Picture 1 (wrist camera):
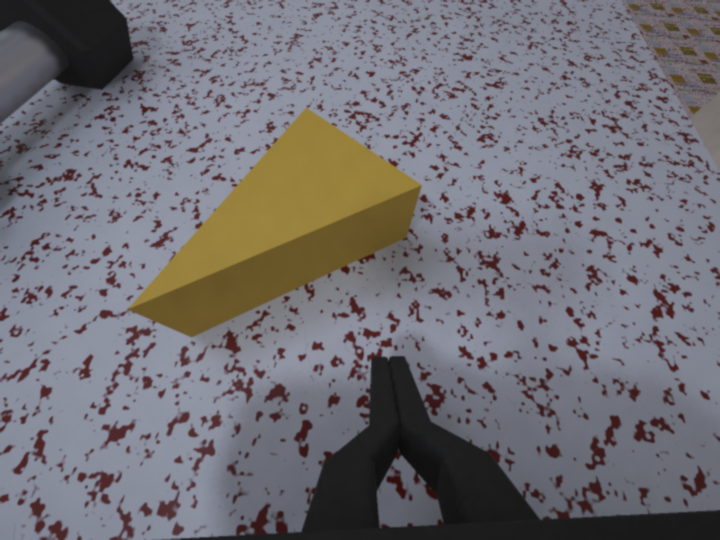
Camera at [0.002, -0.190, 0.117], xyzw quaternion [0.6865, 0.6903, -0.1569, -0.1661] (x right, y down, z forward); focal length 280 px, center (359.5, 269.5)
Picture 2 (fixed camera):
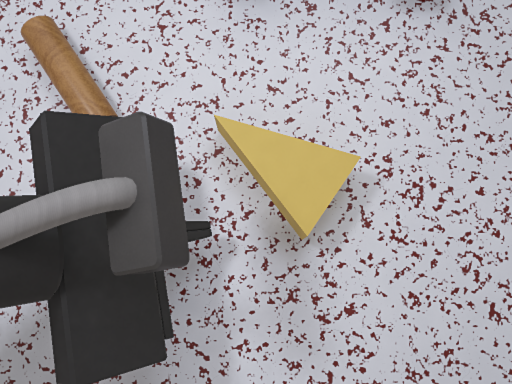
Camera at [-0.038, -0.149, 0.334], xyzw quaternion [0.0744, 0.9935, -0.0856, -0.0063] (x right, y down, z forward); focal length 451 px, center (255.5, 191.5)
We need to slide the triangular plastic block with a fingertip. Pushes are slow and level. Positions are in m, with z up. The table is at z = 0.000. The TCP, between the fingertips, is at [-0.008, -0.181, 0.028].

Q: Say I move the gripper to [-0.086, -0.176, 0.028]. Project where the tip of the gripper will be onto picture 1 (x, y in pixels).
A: [391, 179]

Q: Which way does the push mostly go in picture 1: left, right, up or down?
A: up

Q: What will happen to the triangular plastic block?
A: It slides, and turns counterclockwise by about 20° (seen from above).

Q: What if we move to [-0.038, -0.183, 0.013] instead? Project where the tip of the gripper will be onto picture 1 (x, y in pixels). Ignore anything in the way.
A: [374, 297]

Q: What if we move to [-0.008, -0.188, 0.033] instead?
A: [362, 369]

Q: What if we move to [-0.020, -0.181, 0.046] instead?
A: [392, 314]

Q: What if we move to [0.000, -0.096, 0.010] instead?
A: [623, 402]

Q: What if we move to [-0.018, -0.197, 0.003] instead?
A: [339, 352]

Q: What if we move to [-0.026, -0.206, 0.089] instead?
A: [241, 175]
